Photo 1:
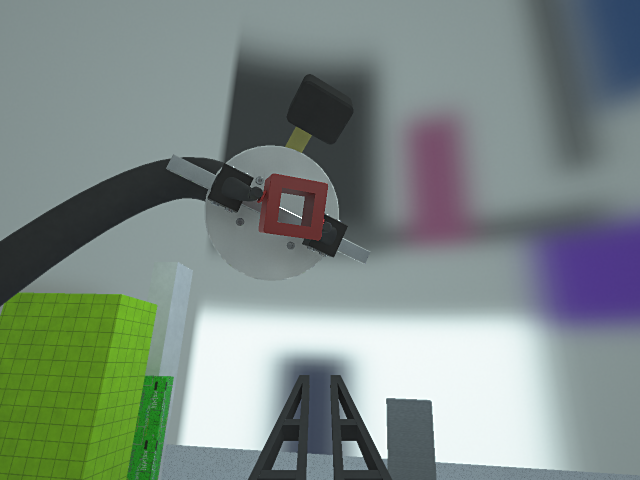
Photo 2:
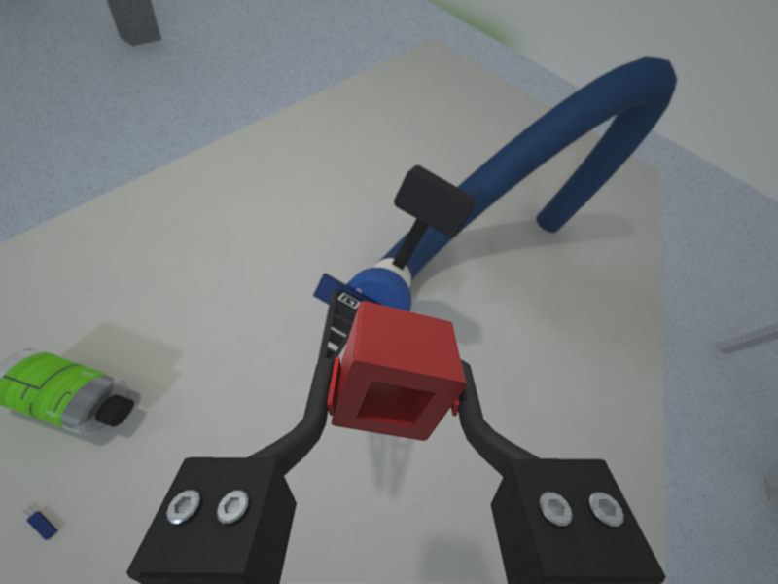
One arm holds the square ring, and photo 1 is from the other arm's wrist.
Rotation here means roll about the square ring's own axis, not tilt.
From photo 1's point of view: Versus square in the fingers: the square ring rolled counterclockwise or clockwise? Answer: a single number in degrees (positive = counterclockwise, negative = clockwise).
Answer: 17.3

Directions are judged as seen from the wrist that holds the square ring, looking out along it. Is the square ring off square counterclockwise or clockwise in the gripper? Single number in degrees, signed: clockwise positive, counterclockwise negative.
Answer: 17.3
